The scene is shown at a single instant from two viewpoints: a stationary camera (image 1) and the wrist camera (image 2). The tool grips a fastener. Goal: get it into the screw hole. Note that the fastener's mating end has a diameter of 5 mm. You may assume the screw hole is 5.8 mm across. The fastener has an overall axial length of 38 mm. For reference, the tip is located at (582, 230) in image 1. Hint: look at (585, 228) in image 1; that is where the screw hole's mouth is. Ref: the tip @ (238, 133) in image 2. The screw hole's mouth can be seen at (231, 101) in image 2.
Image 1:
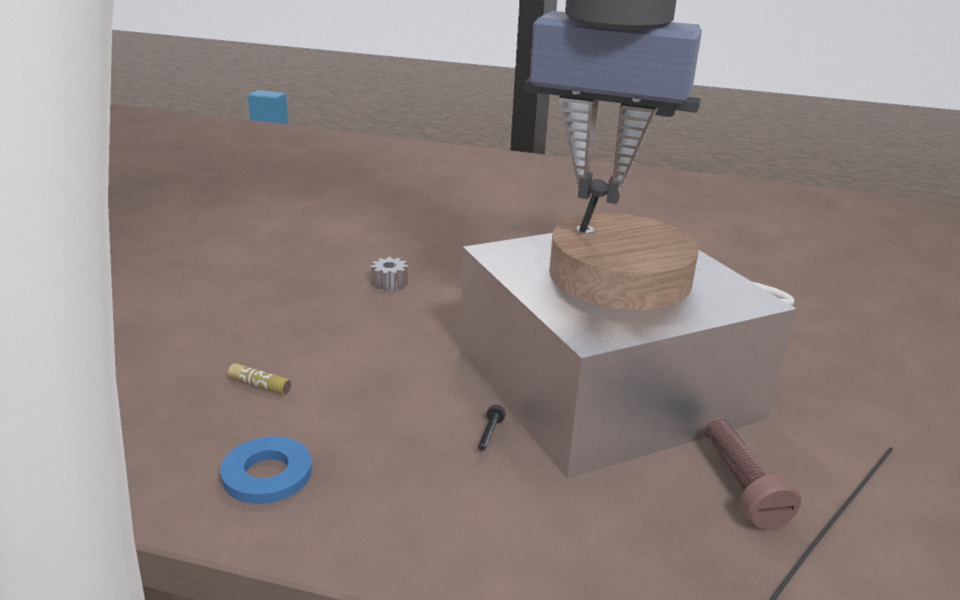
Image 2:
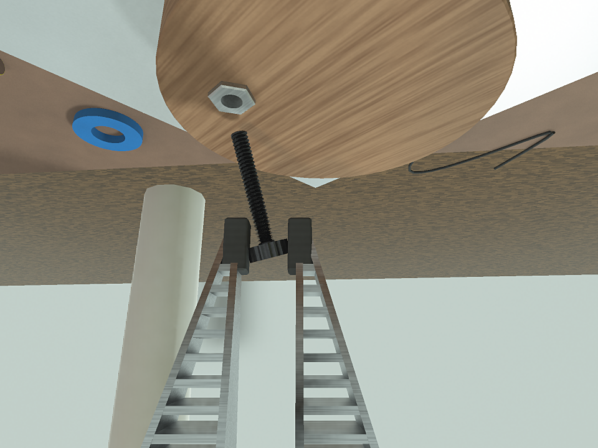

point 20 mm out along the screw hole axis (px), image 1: (588, 199)
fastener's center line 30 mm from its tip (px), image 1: (596, 194)
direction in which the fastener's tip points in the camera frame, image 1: [-0.18, 0.67, 0.72]
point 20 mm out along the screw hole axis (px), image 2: (227, 168)
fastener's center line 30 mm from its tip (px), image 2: (264, 232)
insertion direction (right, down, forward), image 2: [0.00, -0.95, 0.33]
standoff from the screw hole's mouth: 0.28 cm
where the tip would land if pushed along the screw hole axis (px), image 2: (239, 125)
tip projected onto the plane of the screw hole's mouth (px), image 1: (581, 234)
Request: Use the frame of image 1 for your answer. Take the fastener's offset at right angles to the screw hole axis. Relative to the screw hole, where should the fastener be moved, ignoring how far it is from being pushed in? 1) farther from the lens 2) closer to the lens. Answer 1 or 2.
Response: 1
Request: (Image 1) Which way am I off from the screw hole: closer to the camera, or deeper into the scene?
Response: Closer to the camera.
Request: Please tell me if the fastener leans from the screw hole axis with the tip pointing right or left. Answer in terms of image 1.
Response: left
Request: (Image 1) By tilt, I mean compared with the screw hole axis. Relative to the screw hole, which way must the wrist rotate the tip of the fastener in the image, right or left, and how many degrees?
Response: Right, 11 degrees
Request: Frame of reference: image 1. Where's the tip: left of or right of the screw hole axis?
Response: left
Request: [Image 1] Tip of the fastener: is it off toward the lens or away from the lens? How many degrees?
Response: Away from the lens, 18°
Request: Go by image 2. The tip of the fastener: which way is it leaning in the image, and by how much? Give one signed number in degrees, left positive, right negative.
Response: 17°
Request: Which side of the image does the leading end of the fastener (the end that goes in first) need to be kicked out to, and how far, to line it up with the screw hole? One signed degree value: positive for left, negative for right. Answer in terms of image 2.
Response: -17°
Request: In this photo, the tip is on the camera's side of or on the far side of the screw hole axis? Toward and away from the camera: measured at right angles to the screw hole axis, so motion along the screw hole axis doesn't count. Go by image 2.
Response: far side
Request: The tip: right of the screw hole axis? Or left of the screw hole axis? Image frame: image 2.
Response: right
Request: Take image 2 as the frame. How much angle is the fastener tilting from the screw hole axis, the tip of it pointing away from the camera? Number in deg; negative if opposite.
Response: -13
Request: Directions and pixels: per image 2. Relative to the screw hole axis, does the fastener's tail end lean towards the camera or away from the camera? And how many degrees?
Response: away, 13°
